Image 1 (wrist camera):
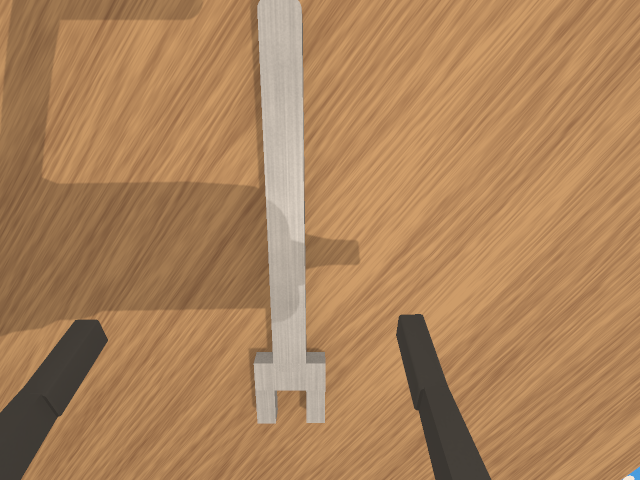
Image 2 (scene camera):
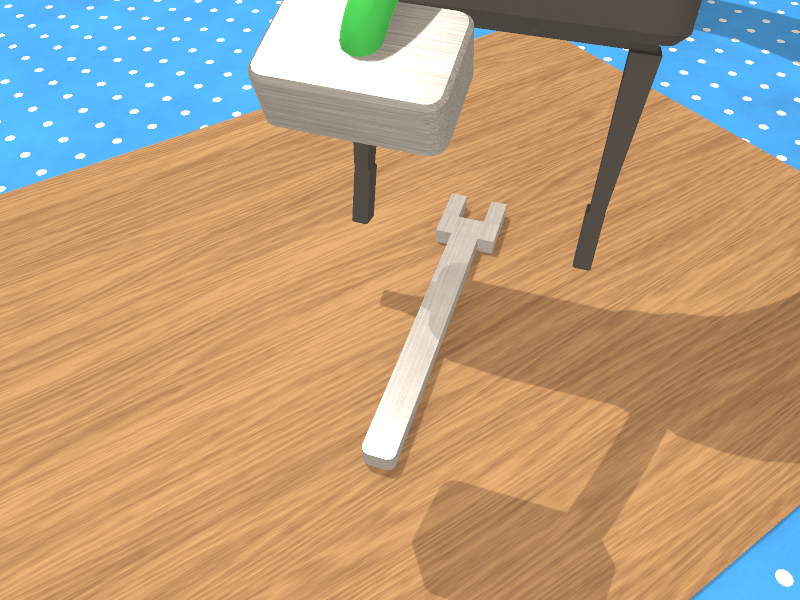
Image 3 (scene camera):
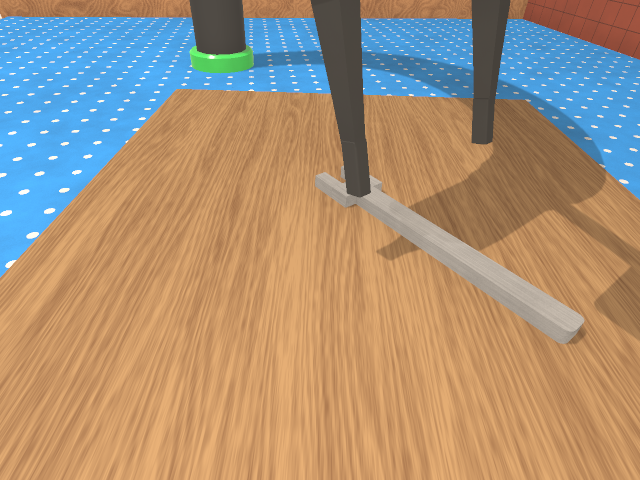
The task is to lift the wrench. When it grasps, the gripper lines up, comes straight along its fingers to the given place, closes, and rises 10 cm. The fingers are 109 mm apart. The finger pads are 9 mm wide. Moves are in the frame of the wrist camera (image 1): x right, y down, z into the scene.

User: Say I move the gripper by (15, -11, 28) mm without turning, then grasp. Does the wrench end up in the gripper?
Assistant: No.

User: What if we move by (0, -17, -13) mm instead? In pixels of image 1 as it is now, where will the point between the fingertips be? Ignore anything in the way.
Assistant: (243, 286)

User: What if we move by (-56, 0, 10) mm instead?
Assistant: (116, 321)

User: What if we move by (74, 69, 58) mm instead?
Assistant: (410, 430)
